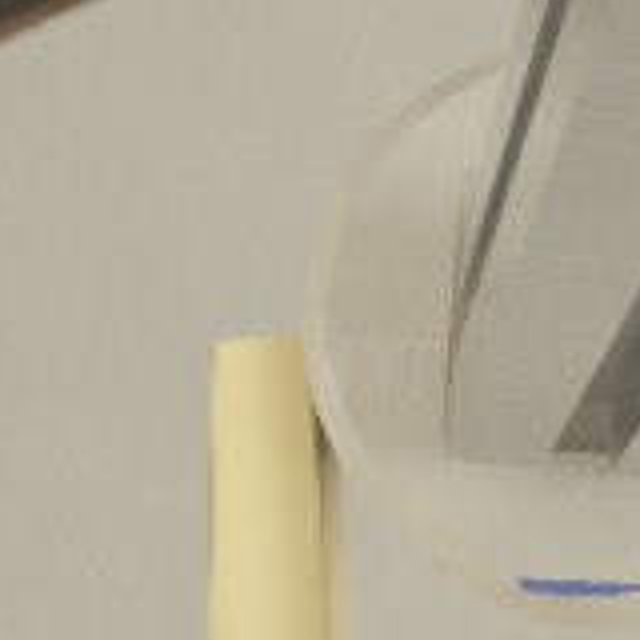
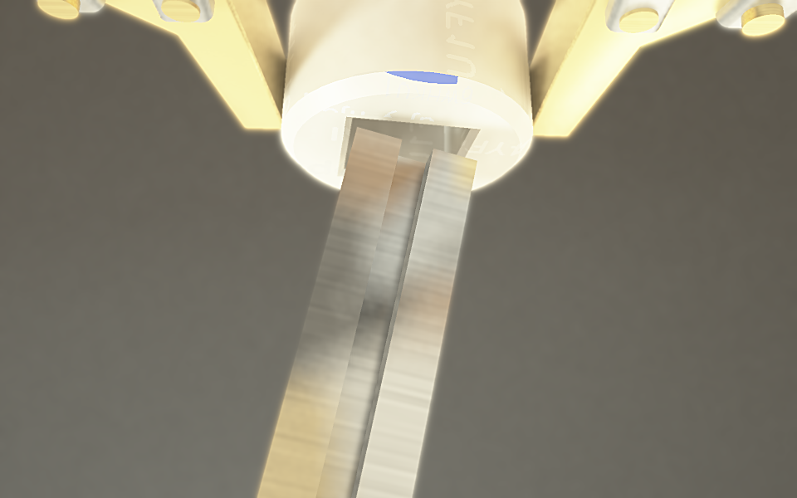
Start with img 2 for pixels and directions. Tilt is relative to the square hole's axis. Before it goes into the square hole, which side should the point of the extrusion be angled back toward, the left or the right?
It should be angled back toward the left.
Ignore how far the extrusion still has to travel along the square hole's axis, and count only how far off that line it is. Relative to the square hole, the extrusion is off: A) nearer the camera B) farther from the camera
A
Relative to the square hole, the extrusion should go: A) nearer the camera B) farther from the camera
B
